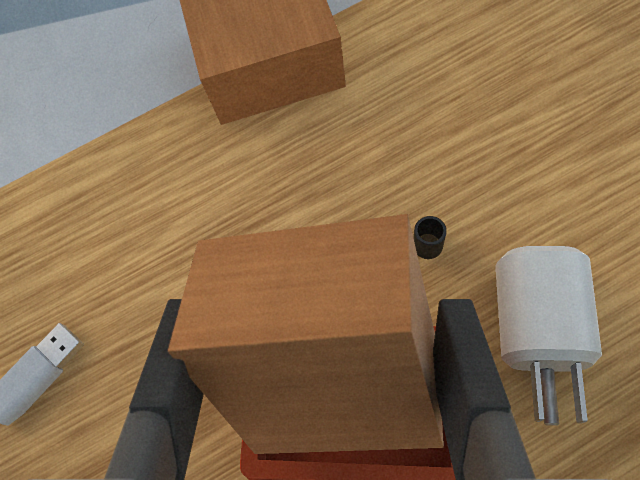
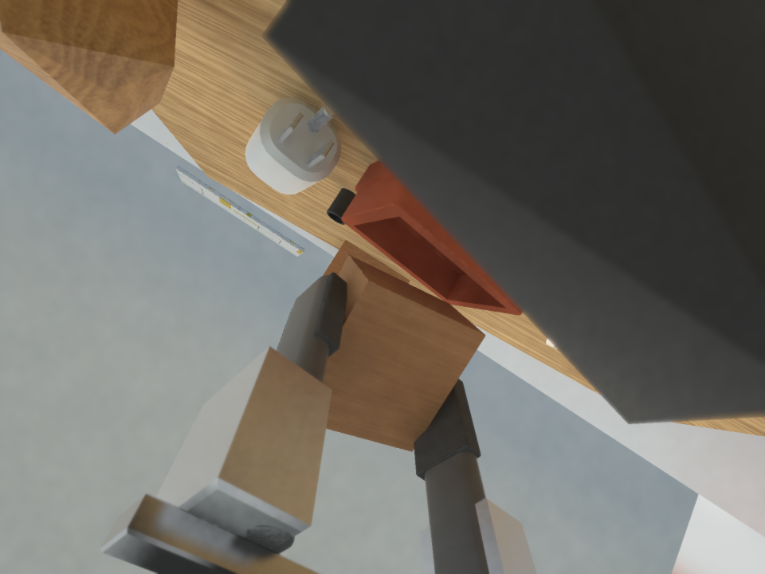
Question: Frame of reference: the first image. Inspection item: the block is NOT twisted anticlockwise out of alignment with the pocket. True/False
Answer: False
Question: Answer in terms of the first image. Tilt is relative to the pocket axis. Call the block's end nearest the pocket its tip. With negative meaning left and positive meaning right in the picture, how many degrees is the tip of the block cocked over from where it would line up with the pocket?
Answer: 9°
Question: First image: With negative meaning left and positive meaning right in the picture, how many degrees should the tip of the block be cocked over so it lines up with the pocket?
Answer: -9°
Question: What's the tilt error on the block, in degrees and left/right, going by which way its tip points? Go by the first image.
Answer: 9° right
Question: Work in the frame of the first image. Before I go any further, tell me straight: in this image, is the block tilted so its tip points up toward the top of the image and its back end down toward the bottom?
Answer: No
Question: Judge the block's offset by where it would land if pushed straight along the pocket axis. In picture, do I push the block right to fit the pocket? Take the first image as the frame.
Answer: Yes
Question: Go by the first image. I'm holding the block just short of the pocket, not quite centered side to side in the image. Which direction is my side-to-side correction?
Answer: Rightward.
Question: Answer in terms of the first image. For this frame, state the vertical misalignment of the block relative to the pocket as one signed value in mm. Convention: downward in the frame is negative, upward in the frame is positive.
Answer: -0.8 mm
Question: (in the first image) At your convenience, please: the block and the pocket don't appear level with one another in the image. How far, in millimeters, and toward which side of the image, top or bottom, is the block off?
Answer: Toward the bottom, 0.8 mm
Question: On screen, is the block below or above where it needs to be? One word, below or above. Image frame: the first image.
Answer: below
